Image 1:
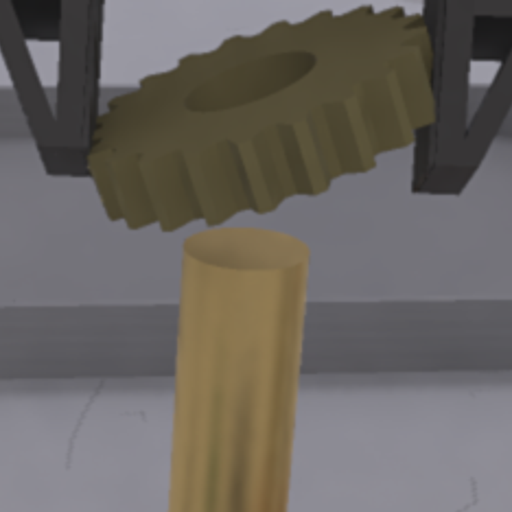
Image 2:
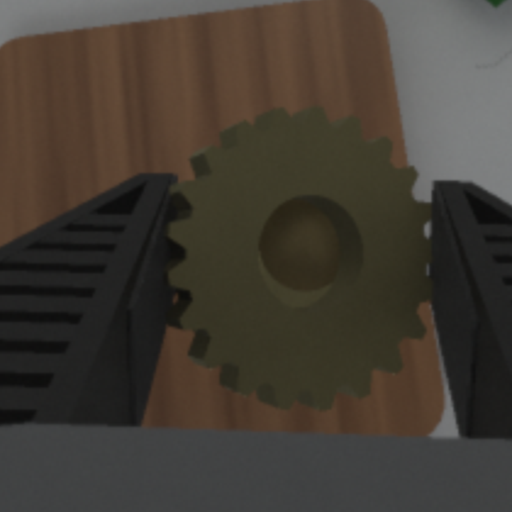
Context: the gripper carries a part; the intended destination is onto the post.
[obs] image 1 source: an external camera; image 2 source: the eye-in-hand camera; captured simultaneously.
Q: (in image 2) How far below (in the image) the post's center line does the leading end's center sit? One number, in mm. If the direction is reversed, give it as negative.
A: 1

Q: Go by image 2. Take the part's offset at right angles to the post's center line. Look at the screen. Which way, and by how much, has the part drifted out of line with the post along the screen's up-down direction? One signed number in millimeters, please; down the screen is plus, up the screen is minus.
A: +1 mm

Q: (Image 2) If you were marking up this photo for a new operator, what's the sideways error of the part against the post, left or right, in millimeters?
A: Left, 2 mm

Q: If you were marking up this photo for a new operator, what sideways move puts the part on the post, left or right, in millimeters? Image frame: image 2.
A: Right, 2 mm

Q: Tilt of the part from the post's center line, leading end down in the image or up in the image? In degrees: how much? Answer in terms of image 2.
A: down, 1 deg

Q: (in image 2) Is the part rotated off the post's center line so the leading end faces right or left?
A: left

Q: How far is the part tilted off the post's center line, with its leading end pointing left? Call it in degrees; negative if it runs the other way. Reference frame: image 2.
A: 21
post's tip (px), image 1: (246, 248)
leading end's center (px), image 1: (271, 148)
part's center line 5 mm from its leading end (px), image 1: (257, 104)
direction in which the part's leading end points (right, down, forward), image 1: [0.34, 0.81, 0.47]
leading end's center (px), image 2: (290, 253)
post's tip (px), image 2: (305, 242)
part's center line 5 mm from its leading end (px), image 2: (304, 252)
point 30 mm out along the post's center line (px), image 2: (305, 241)
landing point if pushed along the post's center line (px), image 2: (291, 252)
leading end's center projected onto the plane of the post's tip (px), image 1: (264, 244)

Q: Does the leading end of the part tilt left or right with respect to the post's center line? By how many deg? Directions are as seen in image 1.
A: right, 21 deg
